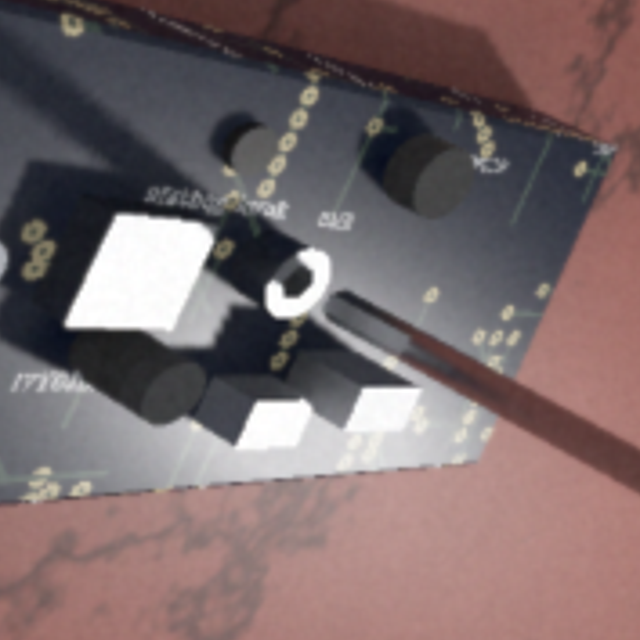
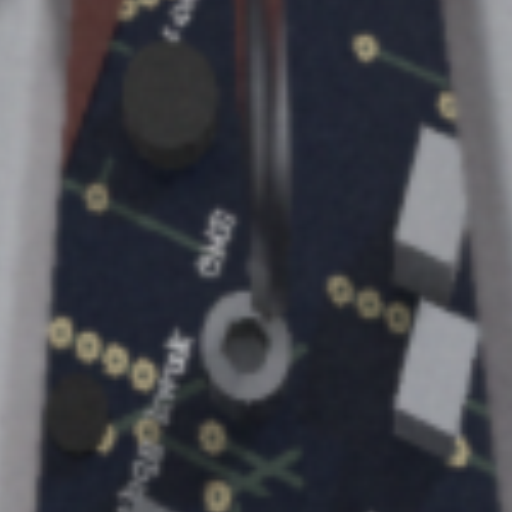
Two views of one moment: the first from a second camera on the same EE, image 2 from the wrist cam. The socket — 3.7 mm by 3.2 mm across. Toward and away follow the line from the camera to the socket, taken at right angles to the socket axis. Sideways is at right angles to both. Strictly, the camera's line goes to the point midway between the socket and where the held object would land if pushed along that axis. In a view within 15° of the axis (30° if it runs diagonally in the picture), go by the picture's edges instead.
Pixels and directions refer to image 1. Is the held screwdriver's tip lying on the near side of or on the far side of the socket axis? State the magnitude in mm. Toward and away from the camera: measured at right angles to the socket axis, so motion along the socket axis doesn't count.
far side, 2.9 mm
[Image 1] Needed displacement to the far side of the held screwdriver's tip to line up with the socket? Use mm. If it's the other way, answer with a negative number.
-2.9
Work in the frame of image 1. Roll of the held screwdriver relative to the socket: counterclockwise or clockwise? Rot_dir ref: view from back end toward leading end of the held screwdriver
counterclockwise
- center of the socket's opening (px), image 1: (298, 283)
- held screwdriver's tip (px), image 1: (335, 304)
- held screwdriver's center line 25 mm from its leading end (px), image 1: (546, 419)
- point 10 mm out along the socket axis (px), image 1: (379, 329)
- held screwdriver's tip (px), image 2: (269, 297)
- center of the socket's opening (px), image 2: (246, 345)
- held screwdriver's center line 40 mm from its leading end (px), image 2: (261, 56)
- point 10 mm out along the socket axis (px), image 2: (244, 294)
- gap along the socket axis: 2.2 mm
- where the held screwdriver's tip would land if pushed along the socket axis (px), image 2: (270, 308)
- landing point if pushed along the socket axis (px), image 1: (318, 294)
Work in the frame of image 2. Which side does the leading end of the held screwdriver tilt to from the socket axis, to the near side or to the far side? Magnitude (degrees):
0°
